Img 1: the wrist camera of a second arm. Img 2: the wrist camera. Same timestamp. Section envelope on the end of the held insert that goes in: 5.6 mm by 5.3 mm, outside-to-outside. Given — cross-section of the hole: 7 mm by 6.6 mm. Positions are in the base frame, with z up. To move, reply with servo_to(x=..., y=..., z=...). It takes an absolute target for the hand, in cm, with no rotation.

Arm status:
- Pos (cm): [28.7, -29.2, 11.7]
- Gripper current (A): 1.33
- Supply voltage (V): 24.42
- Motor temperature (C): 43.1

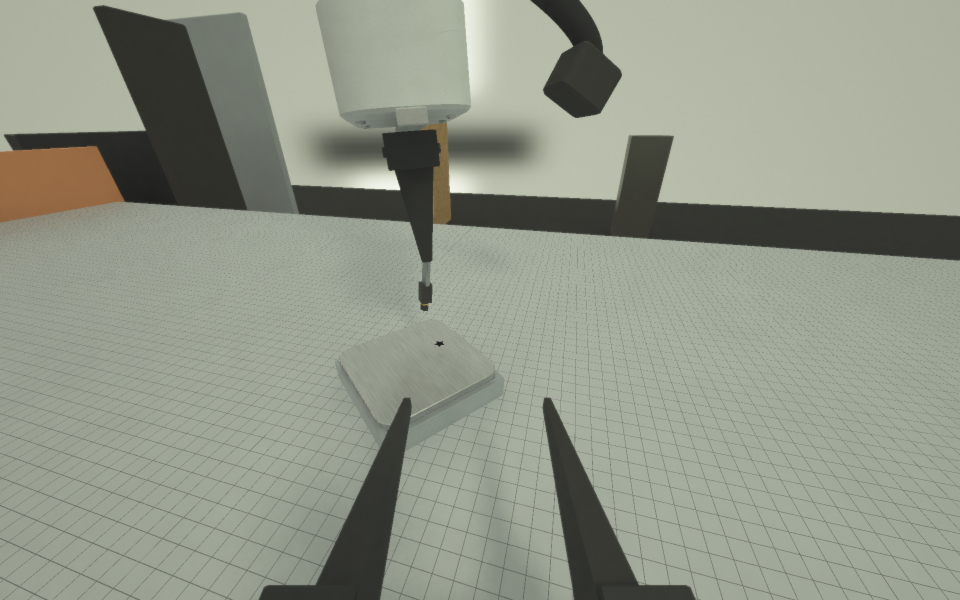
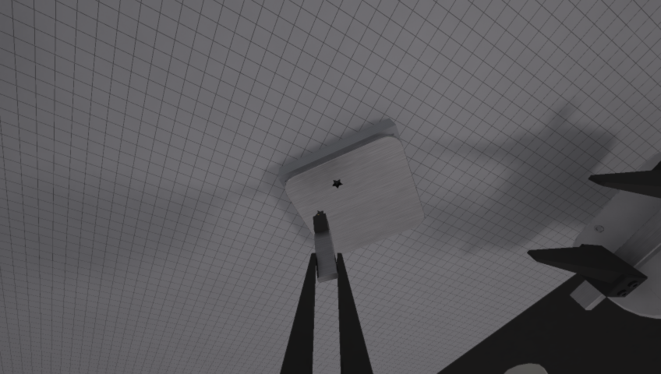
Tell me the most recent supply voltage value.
24.42 V
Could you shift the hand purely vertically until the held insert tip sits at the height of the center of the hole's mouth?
servo_to(x=28.7, y=-29.2, z=9.5)
